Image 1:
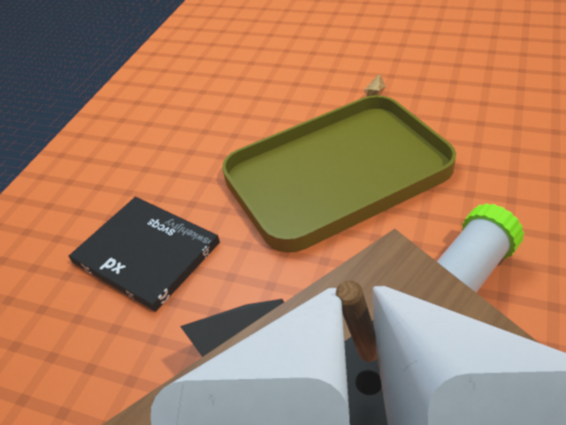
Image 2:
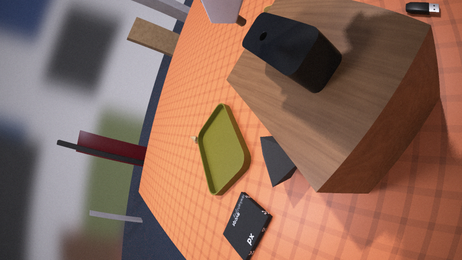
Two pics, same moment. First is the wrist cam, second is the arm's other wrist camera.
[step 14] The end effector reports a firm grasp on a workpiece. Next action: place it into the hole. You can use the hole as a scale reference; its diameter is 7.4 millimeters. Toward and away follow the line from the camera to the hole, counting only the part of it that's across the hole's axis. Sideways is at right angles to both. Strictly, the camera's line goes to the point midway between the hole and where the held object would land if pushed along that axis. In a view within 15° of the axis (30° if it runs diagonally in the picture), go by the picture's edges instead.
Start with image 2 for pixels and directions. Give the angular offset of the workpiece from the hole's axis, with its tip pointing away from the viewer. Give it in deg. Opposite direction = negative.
11

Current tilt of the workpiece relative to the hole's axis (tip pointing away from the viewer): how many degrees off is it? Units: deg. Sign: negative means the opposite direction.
11

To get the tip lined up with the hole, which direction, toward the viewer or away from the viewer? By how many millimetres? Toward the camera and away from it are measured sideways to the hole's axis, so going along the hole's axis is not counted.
0.3 mm away
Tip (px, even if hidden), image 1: x=369, y=352
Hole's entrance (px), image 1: x=368, y=382
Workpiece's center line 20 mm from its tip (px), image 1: x=358, y=319
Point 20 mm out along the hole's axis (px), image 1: x=369, y=345
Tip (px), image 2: x=243, y=23
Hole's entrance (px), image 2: x=263, y=36
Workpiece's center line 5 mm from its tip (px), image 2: x=238, y=19
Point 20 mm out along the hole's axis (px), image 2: x=240, y=21
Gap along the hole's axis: 17.6 mm
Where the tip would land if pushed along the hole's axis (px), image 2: x=263, y=35
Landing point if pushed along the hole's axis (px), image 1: x=368, y=383
